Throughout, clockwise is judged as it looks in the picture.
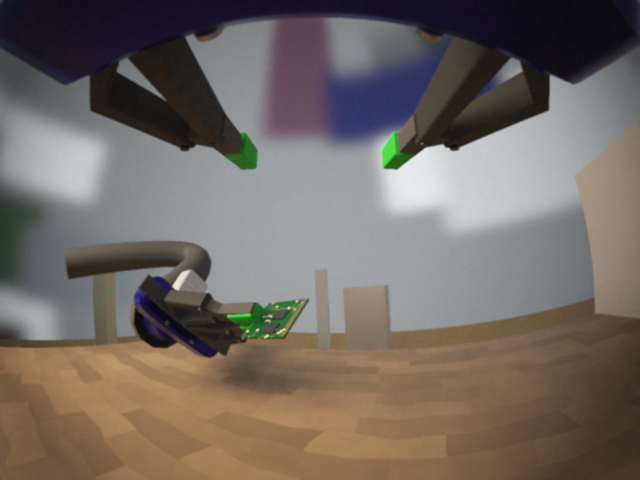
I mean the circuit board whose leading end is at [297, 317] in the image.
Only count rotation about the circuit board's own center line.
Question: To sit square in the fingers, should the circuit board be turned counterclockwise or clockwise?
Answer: counterclockwise
